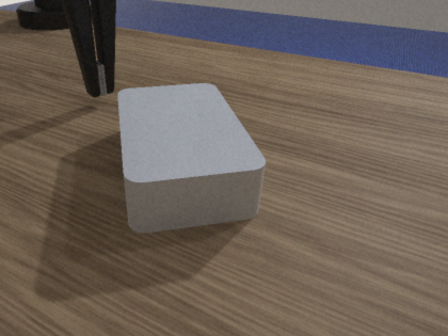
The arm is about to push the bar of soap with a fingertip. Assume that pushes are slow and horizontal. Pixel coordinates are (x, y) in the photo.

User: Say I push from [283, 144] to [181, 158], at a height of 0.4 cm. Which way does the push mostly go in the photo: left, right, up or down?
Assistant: left

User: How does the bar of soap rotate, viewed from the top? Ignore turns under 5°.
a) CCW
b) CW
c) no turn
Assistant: c
